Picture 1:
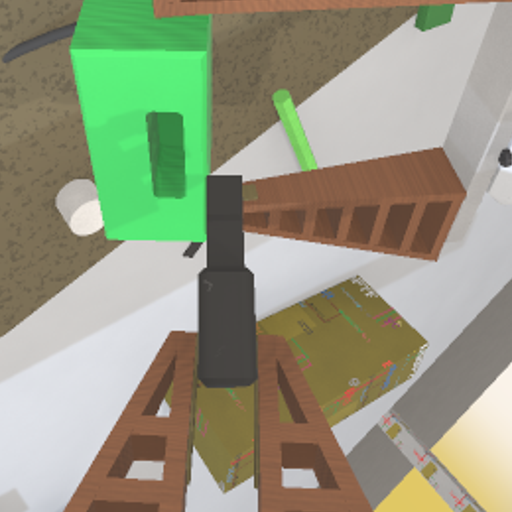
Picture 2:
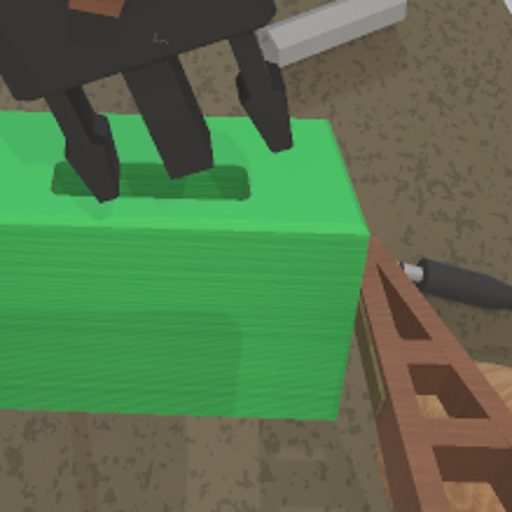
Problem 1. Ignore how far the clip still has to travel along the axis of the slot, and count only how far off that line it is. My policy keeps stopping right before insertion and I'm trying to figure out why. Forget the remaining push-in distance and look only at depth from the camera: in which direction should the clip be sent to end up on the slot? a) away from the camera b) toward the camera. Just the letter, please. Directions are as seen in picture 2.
a
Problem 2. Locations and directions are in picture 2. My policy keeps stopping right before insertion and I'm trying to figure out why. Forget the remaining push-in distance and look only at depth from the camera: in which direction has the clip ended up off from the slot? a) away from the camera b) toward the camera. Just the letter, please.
b
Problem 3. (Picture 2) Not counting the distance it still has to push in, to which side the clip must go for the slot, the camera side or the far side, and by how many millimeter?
To the far side, 12.5 mm.
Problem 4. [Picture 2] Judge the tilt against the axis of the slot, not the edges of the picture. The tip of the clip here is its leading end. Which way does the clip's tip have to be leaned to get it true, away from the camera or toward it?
Toward
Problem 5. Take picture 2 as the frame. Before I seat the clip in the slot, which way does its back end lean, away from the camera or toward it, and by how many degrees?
Toward the camera, by 3 degrees.
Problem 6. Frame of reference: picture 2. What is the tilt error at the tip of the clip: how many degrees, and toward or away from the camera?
3° away from the camera
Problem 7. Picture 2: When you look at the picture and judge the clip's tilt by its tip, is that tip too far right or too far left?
The tip is too far right.
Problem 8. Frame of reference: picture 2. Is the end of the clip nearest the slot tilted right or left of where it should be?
right
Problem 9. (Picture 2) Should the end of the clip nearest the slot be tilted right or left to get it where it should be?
left
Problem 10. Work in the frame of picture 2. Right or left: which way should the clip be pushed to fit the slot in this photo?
It should be pushed to the left.
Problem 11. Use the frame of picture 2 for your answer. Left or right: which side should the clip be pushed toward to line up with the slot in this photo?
left
